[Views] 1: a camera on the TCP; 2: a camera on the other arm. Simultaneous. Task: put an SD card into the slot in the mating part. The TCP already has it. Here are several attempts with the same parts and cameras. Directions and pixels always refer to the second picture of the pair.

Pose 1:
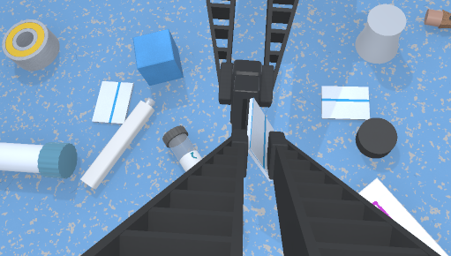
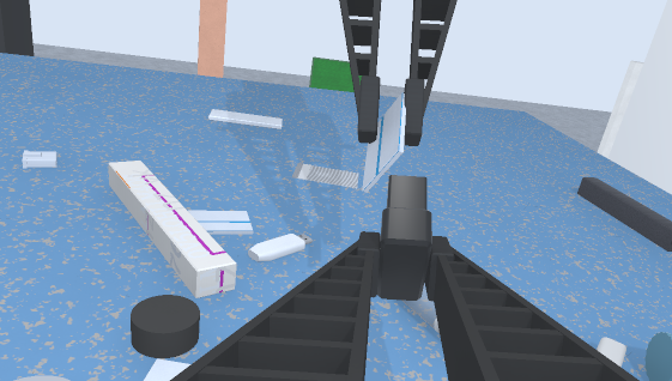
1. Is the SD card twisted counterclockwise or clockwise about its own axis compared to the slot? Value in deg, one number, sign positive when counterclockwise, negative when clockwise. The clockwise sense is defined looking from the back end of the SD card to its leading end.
29.3
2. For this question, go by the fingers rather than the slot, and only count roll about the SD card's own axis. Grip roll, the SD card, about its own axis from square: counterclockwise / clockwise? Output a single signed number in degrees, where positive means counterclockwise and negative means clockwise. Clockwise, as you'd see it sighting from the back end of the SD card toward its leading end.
29.3
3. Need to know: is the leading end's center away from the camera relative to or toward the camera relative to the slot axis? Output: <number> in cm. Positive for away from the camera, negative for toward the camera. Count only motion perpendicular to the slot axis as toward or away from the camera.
-0.9
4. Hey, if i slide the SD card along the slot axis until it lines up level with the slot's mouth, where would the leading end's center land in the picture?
(380, 189)
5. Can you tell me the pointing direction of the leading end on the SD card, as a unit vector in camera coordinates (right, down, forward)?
[-0.07, 0.76, -0.65]
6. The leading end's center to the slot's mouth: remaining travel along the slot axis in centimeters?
0.7 cm

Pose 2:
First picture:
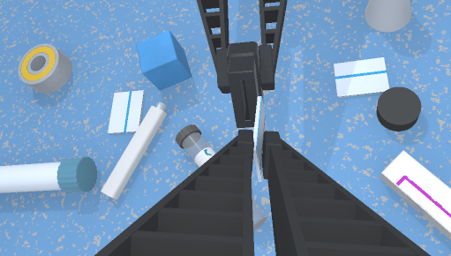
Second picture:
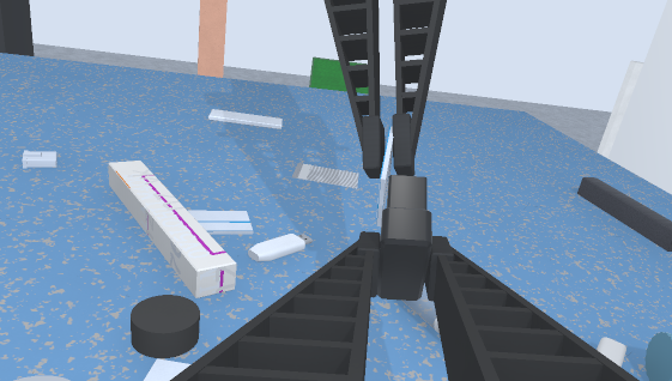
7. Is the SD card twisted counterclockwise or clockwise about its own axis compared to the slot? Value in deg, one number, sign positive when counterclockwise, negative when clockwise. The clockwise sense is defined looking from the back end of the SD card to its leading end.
0.7
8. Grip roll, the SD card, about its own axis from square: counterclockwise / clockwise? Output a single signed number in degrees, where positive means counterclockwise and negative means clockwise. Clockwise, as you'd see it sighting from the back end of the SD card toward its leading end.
11.1
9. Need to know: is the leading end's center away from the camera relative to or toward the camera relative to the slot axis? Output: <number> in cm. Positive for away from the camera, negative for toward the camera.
0.4
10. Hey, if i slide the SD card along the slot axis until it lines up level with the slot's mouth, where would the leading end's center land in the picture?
(379, 213)
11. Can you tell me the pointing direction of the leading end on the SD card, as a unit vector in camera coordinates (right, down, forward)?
[-0.13, 0.70, -0.70]
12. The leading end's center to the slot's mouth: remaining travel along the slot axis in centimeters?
0.4 cm

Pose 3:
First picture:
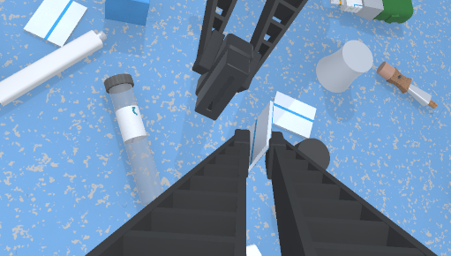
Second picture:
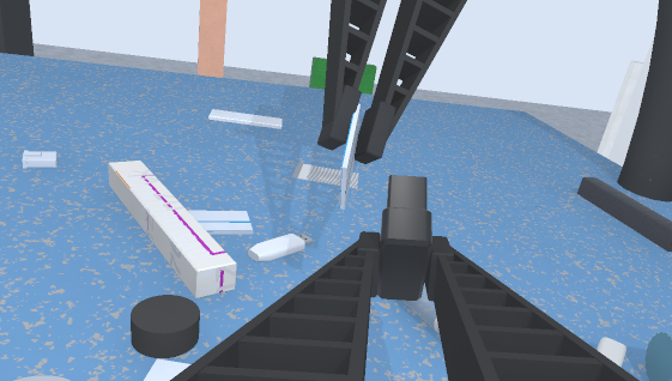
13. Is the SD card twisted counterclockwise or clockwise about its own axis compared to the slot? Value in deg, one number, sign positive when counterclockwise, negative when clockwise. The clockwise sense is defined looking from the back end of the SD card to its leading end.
2.8
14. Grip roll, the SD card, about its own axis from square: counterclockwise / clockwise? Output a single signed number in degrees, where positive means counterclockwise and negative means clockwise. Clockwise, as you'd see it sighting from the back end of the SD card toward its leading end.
-24.8
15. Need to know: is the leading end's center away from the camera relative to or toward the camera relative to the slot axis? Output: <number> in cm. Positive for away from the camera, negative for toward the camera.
-0.1
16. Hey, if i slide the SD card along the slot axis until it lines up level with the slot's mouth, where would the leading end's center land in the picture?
(341, 201)
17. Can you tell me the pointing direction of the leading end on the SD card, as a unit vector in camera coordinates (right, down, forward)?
[-0.13, 0.81, -0.58]
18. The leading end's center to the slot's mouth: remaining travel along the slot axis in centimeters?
0.5 cm

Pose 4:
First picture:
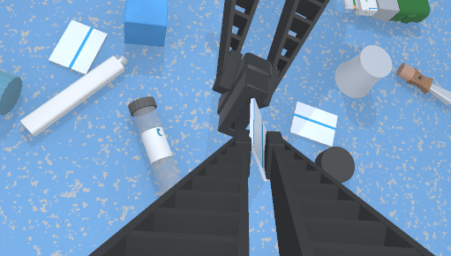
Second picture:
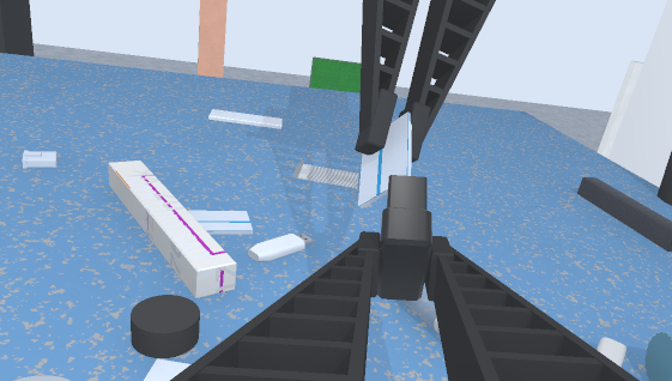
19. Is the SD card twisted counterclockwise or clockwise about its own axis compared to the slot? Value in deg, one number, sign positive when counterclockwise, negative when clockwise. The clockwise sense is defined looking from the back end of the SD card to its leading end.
42.9
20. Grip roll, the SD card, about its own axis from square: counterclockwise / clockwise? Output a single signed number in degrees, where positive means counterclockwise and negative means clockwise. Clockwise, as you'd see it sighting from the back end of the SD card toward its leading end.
20.1
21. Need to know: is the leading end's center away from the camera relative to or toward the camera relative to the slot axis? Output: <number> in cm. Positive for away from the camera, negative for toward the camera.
-0.4
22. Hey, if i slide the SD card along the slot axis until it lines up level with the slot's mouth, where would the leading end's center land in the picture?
(383, 198)
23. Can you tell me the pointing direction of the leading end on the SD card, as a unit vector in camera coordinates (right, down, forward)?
[-0.05, 0.81, -0.58]
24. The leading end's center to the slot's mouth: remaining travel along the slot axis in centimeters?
0.2 cm

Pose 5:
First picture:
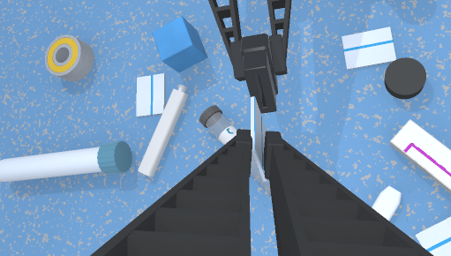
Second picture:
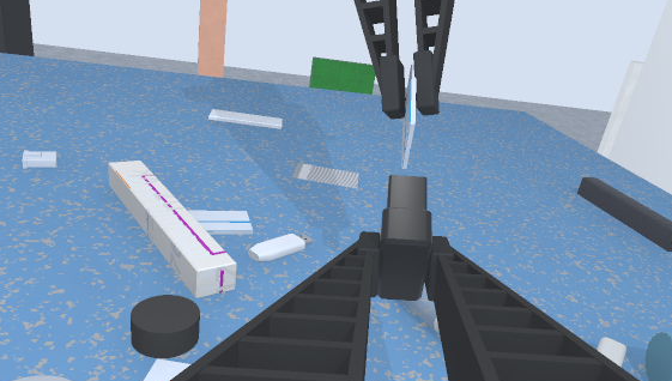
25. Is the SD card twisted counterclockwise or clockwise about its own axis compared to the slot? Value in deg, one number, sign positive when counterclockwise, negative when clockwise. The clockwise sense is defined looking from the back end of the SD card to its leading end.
2.9
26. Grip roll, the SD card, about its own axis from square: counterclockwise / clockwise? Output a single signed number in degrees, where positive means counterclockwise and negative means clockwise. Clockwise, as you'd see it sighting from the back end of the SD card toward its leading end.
17.6
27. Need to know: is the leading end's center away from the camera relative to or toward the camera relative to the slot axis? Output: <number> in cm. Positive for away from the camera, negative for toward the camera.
-0.7
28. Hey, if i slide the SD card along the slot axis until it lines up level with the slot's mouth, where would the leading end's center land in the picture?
(406, 194)
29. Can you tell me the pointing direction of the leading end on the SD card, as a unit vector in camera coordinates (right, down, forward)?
[-0.06, 0.82, -0.58]
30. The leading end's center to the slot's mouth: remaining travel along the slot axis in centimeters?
2.2 cm

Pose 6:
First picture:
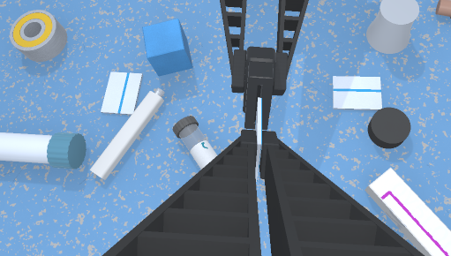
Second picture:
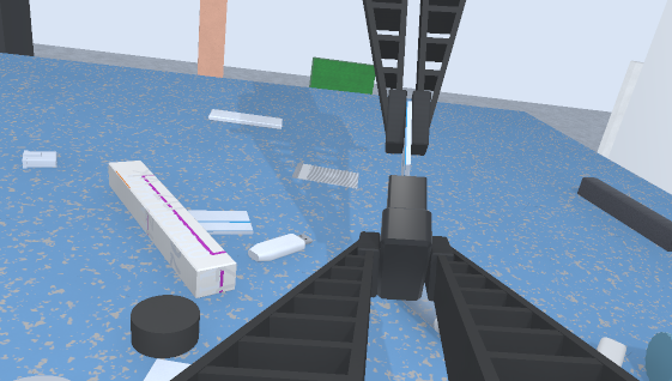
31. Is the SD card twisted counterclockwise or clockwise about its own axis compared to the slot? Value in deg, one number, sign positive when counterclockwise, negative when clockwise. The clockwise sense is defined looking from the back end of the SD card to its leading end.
0.0
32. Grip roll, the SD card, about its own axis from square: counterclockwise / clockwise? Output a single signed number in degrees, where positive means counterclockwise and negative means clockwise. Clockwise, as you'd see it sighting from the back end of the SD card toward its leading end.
0.0
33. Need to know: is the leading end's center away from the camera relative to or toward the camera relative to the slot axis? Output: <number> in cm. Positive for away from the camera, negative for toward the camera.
0.0
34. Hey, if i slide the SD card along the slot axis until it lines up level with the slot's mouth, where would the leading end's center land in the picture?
(404, 206)
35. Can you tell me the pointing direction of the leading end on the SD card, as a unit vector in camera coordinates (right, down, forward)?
[-0.06, 0.82, -0.58]
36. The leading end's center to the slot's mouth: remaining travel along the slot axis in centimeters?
0.9 cm
